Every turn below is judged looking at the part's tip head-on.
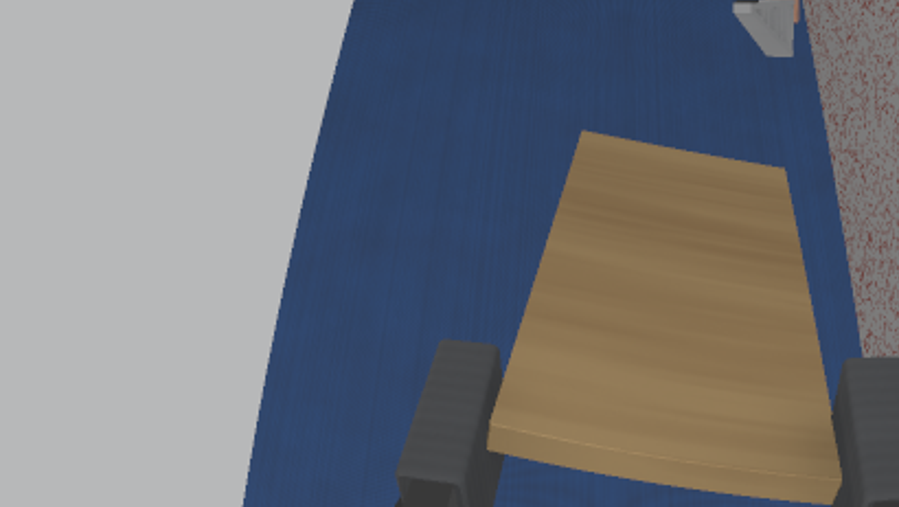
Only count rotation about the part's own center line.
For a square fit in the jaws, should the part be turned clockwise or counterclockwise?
Clockwise
